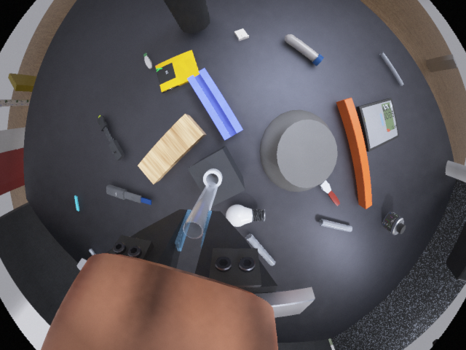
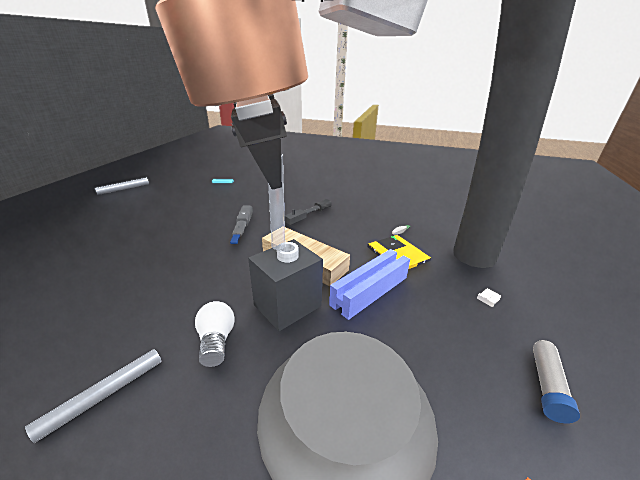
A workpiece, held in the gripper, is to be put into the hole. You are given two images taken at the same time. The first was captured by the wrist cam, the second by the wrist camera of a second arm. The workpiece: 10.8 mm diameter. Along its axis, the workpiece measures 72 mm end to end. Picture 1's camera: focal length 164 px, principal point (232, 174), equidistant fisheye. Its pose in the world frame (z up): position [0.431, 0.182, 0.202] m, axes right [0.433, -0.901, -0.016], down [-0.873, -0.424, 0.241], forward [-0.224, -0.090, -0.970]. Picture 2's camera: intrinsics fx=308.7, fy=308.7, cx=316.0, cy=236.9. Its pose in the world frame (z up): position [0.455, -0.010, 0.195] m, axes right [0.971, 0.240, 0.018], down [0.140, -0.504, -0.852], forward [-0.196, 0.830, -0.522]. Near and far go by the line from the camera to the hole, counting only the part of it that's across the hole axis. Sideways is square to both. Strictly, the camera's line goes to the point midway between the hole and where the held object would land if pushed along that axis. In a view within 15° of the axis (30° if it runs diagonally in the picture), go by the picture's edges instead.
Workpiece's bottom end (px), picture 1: (211, 187)
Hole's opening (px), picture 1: (212, 179)
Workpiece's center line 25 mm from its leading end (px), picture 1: (207, 197)
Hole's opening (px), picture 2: (287, 247)
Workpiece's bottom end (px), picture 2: (278, 246)
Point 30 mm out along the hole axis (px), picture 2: (286, 214)
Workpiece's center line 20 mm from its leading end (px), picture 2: (277, 223)
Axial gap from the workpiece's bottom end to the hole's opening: 2.1 mm
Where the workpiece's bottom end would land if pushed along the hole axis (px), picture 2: (278, 248)
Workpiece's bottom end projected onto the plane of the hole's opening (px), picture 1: (212, 186)
